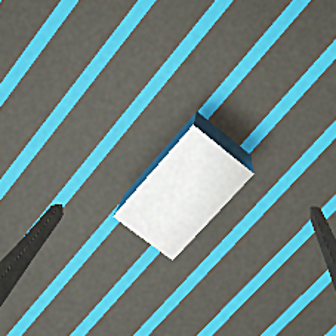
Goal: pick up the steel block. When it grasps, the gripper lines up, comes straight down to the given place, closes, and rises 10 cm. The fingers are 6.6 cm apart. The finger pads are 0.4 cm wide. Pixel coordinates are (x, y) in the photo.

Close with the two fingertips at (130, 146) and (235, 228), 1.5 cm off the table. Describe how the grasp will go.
It's held firmly, and lifts cleanly.
